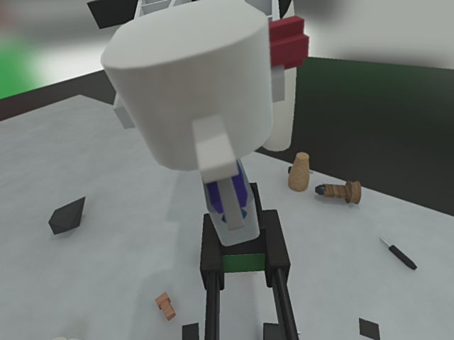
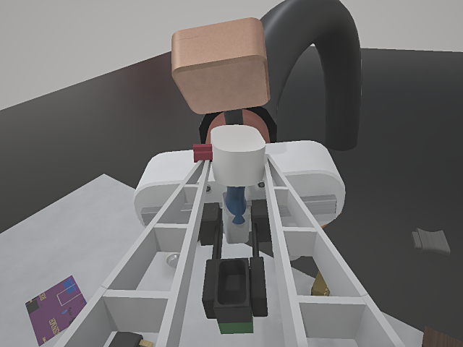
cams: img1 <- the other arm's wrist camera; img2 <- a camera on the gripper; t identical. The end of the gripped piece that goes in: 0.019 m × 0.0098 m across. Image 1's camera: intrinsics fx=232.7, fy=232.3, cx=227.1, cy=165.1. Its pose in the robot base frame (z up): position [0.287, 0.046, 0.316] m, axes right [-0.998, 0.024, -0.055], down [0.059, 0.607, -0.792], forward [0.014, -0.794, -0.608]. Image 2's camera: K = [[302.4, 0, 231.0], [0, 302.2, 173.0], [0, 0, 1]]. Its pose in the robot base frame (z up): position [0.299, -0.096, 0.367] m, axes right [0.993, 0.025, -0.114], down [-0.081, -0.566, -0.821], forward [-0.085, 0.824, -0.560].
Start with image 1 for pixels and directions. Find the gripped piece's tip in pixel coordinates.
(233, 212)
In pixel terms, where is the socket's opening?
(240, 203)
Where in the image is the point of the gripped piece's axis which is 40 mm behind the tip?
(192, 64)
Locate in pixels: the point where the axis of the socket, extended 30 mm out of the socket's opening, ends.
(236, 127)
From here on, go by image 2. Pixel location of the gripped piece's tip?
(234, 230)
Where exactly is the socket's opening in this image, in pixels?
(231, 280)
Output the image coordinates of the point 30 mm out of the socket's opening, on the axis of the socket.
(223, 236)
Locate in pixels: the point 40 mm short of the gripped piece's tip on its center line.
(236, 150)
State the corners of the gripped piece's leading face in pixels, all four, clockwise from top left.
(222, 219), (241, 218), (248, 242), (227, 244)
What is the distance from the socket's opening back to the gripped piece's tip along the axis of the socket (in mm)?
13.0 mm
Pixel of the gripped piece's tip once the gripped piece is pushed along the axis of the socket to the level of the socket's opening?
(237, 248)
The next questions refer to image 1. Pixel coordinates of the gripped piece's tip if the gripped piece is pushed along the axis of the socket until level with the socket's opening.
(235, 243)
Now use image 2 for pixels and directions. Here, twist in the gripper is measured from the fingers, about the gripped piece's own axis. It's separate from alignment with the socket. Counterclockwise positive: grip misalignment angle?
+9°
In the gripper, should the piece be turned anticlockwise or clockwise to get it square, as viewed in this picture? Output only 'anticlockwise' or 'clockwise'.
clockwise
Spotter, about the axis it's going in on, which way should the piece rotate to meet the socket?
Clockwise
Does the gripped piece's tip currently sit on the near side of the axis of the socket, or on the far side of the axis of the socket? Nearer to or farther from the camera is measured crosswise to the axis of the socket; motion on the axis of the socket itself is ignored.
far side
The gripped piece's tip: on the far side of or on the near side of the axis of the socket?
far side
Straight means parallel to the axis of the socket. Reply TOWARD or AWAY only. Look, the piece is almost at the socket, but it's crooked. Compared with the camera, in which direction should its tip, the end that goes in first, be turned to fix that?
AWAY
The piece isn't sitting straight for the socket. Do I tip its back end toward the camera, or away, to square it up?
Toward
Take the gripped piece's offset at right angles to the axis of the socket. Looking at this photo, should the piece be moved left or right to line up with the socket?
It should be moved left.
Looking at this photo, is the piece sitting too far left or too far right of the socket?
It's sitting too far right.
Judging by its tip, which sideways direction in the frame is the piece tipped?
Left
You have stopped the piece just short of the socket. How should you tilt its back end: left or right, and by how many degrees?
Left, 8°
